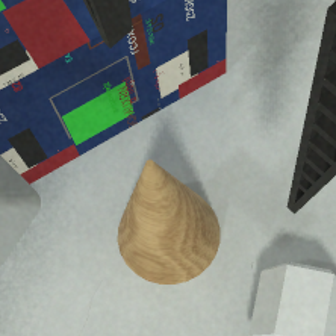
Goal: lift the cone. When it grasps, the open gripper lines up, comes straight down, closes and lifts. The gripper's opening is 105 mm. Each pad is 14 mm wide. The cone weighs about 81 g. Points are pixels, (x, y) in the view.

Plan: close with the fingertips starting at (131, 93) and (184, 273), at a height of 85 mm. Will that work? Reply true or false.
true
